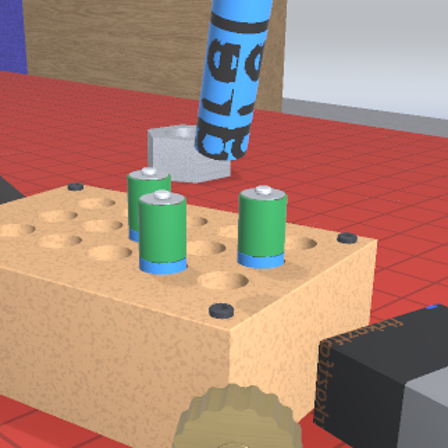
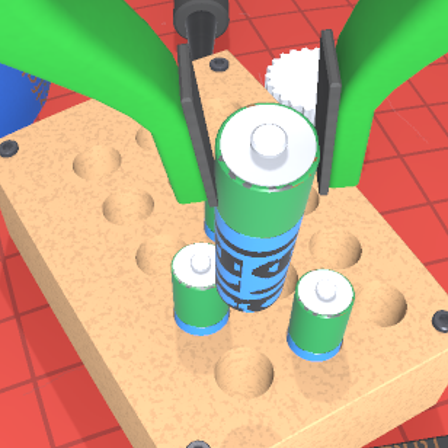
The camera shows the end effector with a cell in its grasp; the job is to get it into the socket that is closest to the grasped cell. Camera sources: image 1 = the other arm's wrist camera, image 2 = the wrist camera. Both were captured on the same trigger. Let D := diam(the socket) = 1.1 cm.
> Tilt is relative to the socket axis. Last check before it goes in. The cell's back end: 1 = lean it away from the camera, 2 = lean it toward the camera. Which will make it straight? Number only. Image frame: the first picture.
1
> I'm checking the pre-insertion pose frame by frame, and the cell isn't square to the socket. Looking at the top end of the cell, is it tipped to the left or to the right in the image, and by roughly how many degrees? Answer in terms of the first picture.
To the right, about 7°
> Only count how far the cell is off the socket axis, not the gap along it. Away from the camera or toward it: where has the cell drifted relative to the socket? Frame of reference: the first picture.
Away from it
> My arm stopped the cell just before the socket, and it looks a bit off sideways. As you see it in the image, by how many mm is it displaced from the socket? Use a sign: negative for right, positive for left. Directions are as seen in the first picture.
+1.0 mm
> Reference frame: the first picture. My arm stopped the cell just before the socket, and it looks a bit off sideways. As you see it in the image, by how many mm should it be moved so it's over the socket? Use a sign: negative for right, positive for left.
-1.0 mm
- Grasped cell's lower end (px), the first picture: (220, 149)
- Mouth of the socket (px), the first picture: (222, 280)
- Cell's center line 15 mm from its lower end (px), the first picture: (231, 76)
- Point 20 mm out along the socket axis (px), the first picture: (224, 186)
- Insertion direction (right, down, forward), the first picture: [0.00, 0.91, 0.41]
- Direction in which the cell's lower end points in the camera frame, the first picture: [-0.10, 0.77, 0.64]
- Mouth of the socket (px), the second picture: (244, 372)
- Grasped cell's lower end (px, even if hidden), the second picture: (249, 280)
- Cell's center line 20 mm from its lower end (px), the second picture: (255, 232)
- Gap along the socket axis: 27.1 mm
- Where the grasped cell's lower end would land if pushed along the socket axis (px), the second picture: (242, 364)
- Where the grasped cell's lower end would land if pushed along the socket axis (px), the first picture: (217, 277)
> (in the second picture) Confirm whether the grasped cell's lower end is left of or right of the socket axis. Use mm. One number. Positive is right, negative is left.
-0.4
